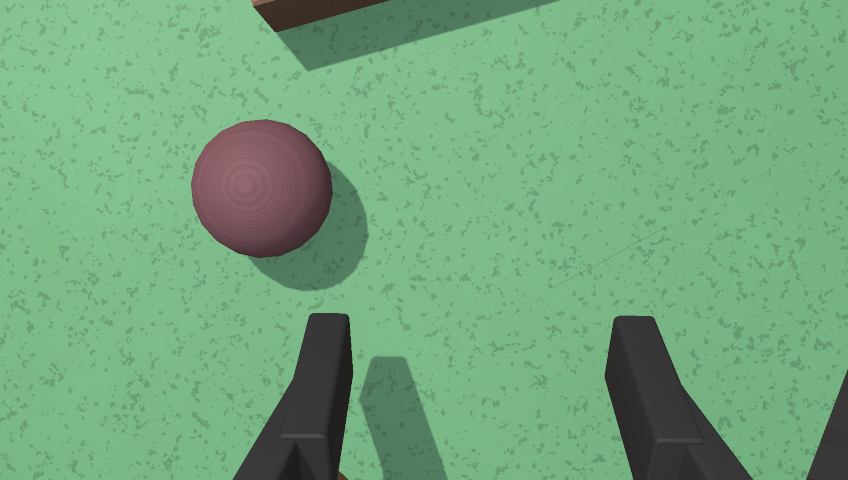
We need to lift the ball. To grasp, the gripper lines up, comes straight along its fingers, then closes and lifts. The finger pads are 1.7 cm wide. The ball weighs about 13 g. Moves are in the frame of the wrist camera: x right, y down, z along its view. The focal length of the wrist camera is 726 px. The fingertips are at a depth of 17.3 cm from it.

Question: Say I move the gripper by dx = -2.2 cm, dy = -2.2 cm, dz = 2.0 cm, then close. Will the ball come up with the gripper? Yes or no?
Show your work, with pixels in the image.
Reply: Open fingertips: (277, 253) and (506, 254)
Their height above the table: 0.7 cm
Way in: a finger hits the ball at (253, 251).
Answer: No

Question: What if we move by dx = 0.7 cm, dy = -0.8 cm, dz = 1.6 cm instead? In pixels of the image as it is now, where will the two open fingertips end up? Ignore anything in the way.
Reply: (383, 303) and (618, 305)

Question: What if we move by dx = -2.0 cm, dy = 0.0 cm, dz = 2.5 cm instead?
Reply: (286, 333) and (510, 335)
